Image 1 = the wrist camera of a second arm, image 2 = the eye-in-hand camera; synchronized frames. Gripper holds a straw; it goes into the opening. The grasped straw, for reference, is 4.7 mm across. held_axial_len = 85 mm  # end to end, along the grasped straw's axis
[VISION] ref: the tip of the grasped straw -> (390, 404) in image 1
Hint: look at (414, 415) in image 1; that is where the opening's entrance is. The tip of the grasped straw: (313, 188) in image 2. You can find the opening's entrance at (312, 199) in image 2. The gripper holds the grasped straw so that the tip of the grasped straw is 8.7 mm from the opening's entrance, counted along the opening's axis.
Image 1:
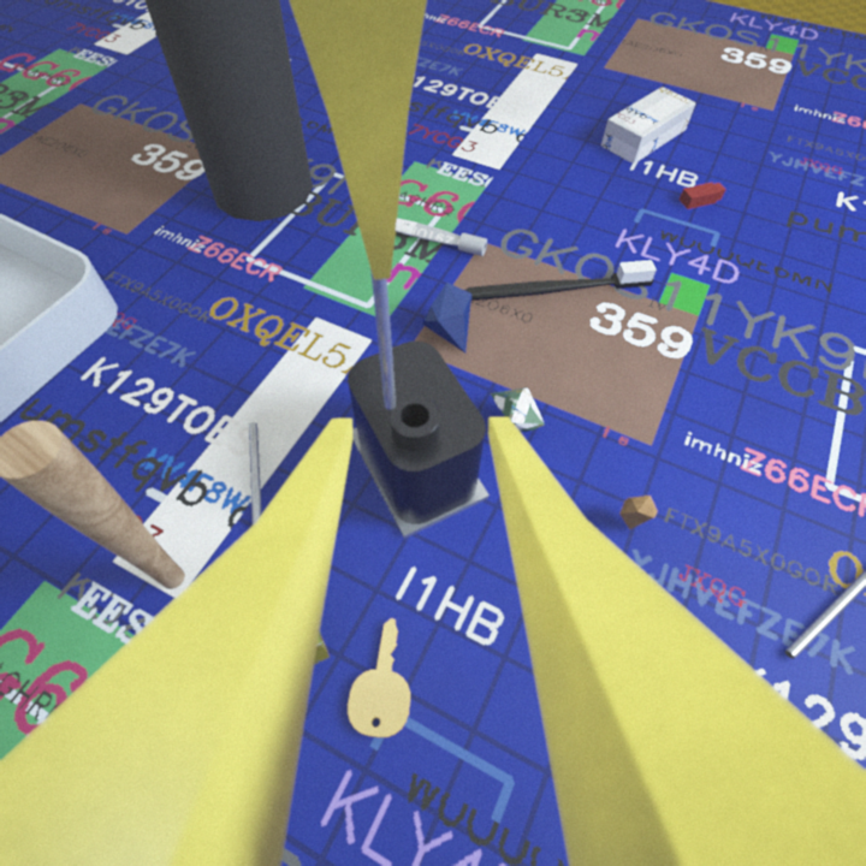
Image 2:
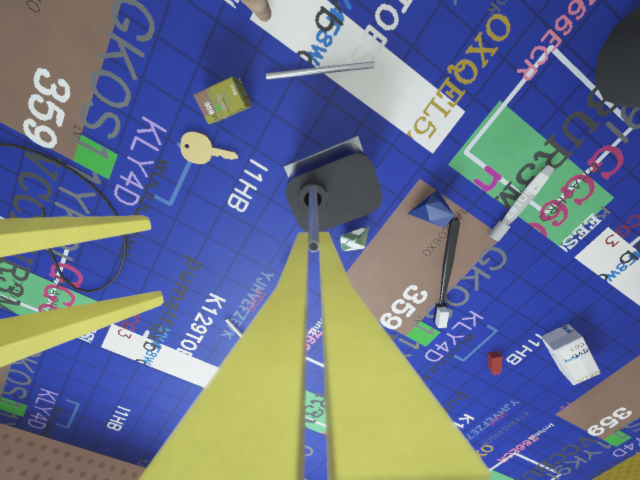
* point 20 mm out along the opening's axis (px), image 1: (414, 386)
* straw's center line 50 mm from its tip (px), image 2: (313, 215)
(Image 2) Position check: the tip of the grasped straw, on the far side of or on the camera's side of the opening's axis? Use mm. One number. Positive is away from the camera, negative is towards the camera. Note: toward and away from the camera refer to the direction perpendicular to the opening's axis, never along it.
-10.0
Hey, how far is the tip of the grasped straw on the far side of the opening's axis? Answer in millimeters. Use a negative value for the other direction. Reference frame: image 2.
-10.0
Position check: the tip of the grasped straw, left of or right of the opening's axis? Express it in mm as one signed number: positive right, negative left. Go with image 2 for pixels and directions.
0.1
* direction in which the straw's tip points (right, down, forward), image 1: [-0.01, 0.54, 0.84]
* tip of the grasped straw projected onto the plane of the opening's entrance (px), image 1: (391, 416)
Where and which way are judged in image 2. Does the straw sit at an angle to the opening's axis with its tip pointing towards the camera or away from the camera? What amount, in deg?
0 degrees
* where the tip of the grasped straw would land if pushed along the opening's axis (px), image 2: (313, 185)
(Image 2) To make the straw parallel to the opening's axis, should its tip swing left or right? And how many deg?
0 degrees
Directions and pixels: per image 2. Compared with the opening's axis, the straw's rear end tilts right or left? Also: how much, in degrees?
0 degrees
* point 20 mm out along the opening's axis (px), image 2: (312, 209)
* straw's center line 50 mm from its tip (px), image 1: (382, 319)
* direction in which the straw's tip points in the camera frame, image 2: [-0.02, -0.43, 0.90]
